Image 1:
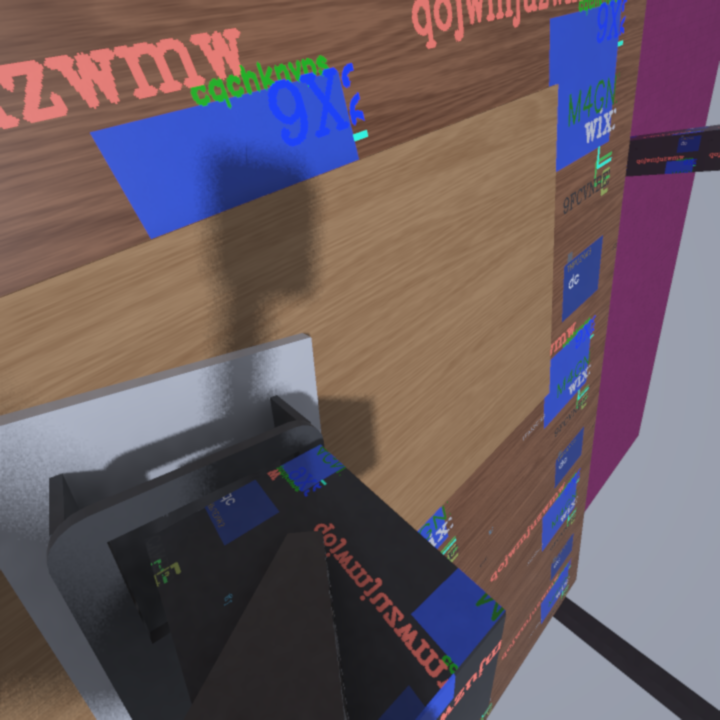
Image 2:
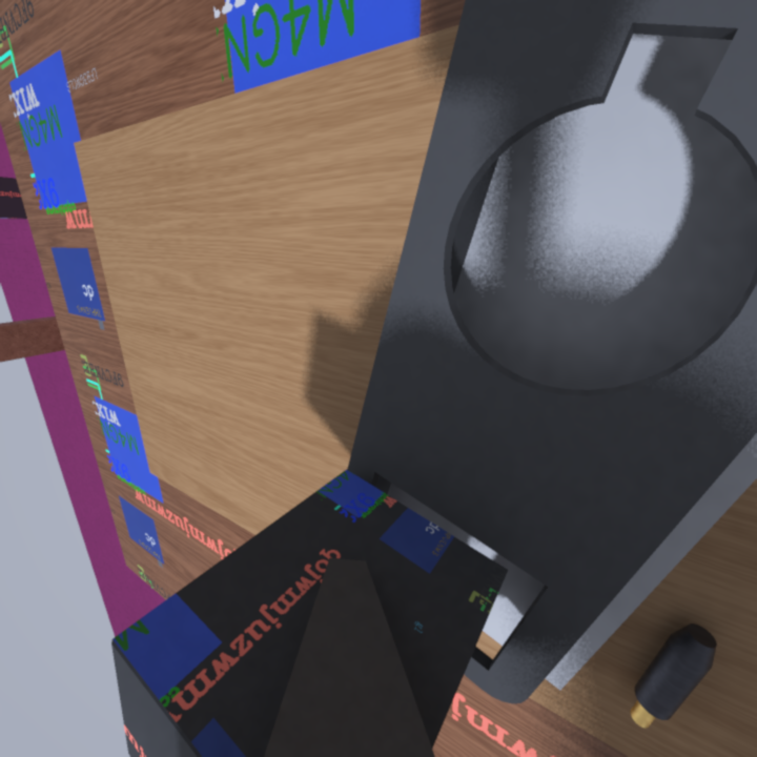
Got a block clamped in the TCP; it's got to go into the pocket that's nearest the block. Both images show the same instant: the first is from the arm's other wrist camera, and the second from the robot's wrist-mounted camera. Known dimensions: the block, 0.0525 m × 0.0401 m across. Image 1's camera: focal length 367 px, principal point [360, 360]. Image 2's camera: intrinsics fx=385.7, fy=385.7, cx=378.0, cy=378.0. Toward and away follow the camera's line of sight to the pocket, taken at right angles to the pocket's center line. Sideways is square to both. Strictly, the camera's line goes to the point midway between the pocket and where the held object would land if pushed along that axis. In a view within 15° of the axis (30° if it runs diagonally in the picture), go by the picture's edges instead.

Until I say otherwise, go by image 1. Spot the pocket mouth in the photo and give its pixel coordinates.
[230, 542]
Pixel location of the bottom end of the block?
[257, 532]
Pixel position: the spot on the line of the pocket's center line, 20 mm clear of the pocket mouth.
[256, 590]
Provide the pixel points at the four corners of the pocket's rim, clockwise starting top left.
[106, 542], [299, 451], [311, 541], [152, 644]
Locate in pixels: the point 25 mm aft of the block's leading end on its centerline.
[296, 594]
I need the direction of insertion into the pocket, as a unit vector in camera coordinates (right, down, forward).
[-0.62, -0.29, 0.73]
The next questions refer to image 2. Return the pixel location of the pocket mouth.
[431, 570]
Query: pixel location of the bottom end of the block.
[403, 562]
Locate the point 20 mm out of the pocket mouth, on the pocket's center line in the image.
[396, 621]
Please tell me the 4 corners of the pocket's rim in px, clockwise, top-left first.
[374, 471], [548, 587], [488, 671], [349, 558]
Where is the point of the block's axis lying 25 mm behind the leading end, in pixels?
[355, 625]
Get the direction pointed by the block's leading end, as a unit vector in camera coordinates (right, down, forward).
[0.54, -0.25, 0.80]
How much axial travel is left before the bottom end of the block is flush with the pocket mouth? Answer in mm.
2.9 mm
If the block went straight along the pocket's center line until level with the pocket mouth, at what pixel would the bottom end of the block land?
[408, 556]
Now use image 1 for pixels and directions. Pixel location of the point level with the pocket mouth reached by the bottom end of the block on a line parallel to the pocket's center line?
[253, 526]
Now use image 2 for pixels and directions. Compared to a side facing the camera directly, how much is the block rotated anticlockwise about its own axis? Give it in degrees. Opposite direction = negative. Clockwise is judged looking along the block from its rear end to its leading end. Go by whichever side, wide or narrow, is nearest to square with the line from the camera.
+13.6
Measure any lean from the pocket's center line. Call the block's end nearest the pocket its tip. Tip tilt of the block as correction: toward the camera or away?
As correction, the tip should be tilted 1.7° toward the camera.
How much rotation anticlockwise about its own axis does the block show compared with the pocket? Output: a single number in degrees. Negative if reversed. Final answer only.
+3.4
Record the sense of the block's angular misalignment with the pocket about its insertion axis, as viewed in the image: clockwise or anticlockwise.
anticlockwise
